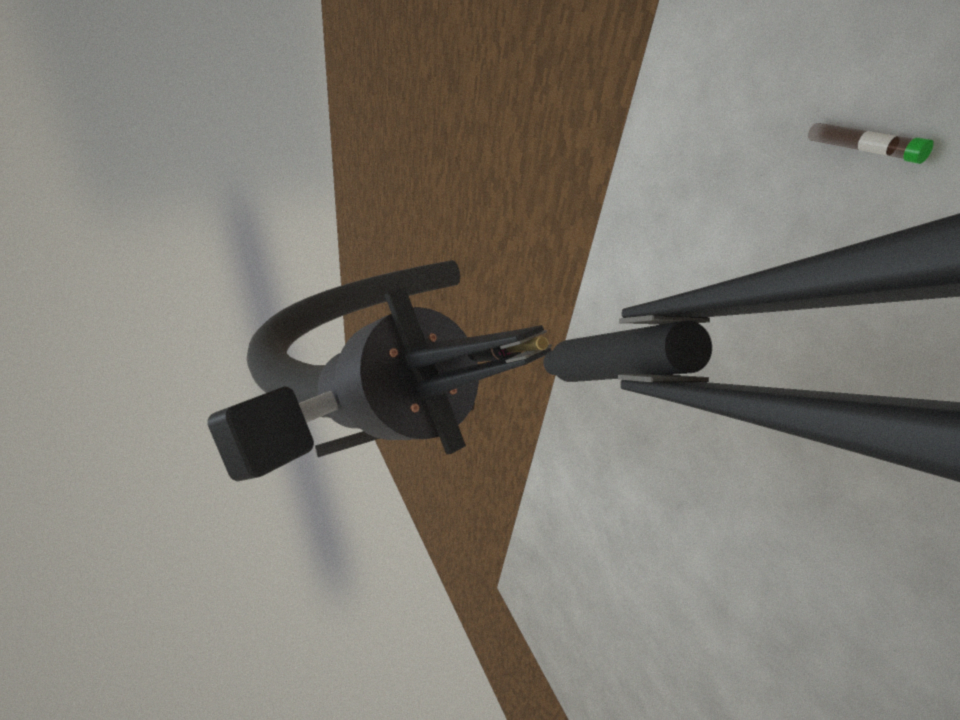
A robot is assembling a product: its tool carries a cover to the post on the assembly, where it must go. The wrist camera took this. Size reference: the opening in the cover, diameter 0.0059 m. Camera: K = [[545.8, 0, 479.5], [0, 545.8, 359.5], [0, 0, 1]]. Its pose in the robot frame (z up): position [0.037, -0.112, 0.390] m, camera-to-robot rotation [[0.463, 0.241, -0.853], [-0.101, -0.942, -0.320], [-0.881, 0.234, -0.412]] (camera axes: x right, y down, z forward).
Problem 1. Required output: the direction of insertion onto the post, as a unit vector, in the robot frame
[-0.94, -0.30, -0.16]
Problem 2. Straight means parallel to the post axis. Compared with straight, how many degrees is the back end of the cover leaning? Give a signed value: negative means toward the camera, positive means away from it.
-2.8°
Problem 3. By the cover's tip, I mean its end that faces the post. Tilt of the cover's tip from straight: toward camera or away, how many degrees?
Away, 2.8°
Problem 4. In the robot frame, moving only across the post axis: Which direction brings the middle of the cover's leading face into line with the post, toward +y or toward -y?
+y
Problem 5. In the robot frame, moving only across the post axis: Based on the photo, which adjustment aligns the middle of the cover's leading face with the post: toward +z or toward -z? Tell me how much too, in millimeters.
-z, 1.2 mm
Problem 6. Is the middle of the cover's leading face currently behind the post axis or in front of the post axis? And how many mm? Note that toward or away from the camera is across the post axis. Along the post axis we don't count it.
behind, 0.1 mm
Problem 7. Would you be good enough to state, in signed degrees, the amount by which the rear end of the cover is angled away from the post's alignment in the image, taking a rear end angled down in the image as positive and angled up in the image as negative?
-2.0°
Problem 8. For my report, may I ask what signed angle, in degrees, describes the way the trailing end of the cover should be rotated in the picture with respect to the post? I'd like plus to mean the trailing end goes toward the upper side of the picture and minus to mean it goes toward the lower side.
-2.0°
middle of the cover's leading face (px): [554, 362]
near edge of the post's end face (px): [536, 343]
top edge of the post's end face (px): [542, 336]
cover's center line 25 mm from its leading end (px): [579, 359]
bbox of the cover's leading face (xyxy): [542, 350, 566, 375]
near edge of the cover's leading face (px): [543, 363]
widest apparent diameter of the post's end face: 13 px
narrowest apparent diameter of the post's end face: 12 px
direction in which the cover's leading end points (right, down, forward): [-0.21, 0.05, 0.98]
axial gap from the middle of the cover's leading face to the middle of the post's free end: 11.3 mm
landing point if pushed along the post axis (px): [544, 362]
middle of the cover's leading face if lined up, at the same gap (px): [553, 342]
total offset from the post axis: 8.2 mm
